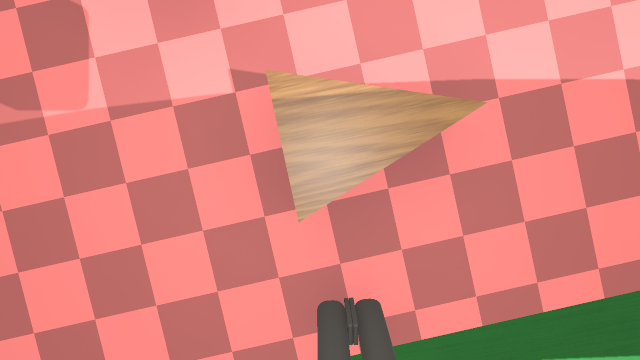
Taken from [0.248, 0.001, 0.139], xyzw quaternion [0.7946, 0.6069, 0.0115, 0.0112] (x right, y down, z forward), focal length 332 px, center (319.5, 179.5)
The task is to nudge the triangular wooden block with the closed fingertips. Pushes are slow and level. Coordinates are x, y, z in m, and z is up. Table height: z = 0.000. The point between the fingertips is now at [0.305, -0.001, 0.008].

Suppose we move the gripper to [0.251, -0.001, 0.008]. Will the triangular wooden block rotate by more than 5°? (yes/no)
yes

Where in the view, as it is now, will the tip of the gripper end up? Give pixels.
[315, 177]
